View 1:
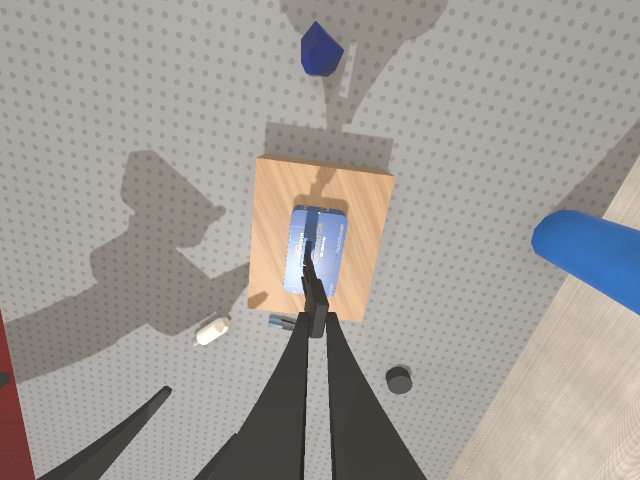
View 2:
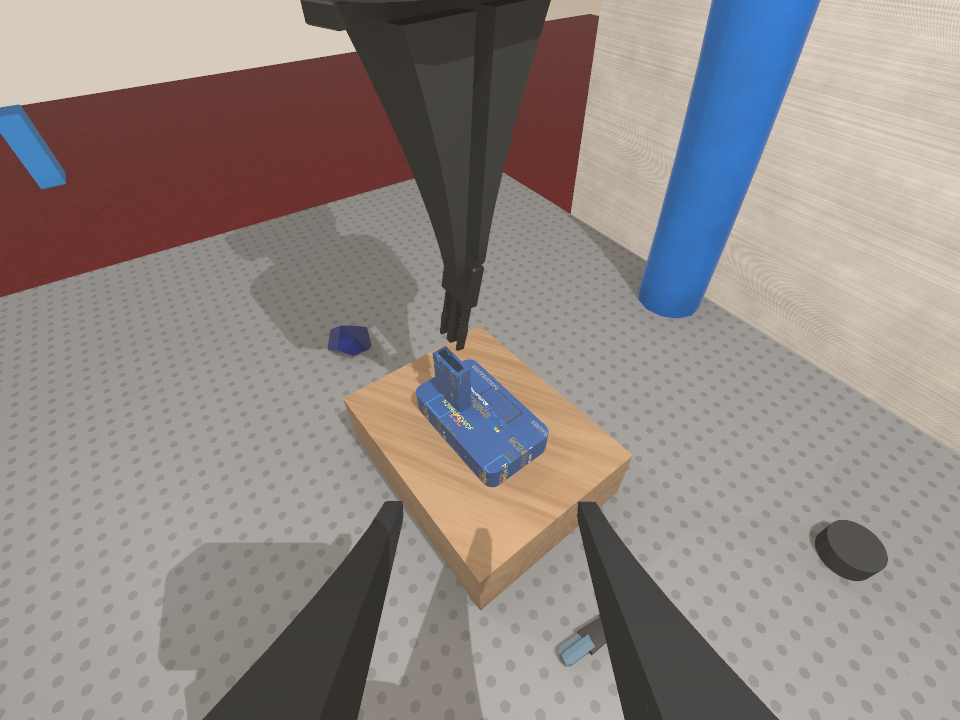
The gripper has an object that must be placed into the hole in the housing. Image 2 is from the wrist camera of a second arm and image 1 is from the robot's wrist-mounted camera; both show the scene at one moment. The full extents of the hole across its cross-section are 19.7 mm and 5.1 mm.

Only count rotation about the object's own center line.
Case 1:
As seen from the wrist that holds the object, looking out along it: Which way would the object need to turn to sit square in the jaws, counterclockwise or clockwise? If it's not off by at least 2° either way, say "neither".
Counterclockwise
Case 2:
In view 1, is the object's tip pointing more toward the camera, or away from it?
Away
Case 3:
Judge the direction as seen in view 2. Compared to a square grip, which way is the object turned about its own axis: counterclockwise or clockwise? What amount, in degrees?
9° clockwise
